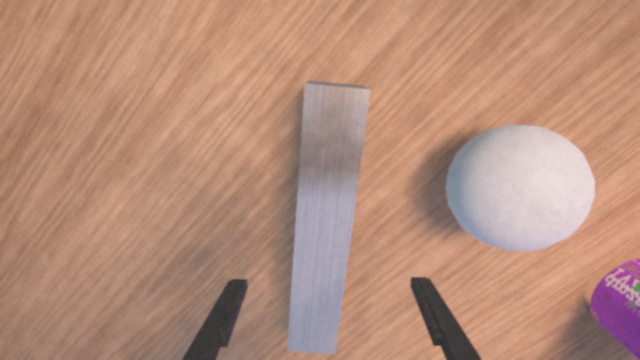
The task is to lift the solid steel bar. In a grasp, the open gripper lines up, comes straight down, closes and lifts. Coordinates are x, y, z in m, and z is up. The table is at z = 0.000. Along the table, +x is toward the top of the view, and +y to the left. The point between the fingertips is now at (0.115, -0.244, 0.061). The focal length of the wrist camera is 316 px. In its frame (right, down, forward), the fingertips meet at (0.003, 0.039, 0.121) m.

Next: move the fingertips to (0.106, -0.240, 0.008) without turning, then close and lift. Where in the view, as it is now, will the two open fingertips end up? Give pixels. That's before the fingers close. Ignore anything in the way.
(264, 234) and (377, 233)

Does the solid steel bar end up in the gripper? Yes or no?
Yes

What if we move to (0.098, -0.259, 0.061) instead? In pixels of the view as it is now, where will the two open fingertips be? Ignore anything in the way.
(288, 317) and (444, 316)

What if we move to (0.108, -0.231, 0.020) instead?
(241, 242) and (362, 241)

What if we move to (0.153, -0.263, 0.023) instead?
(301, 160) and (438, 157)

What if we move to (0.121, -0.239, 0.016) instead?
(256, 216) and (377, 214)

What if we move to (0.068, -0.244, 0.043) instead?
(263, 338) and (391, 337)

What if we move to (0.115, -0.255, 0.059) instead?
(277, 279) and (437, 278)

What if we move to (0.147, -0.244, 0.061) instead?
(240, 207) and (418, 205)

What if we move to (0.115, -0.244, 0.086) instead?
(229, 334) and (430, 332)
